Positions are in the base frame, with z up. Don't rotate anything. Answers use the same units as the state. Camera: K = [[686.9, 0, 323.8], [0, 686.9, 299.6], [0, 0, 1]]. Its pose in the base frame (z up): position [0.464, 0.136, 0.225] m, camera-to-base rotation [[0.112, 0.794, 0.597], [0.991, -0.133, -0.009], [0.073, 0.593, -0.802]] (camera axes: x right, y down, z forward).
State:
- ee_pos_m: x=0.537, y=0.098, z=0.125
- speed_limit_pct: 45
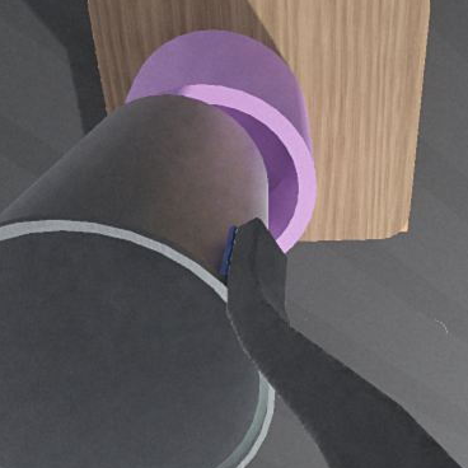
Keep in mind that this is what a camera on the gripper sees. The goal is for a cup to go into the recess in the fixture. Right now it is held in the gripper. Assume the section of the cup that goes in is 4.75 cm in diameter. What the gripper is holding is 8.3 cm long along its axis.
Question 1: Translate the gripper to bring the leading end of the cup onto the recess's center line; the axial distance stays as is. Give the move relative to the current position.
x=0.009, y=0.006, z=0.000
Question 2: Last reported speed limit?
45%
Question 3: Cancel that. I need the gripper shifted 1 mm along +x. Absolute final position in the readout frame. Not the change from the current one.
x=0.538, y=0.098, z=0.125
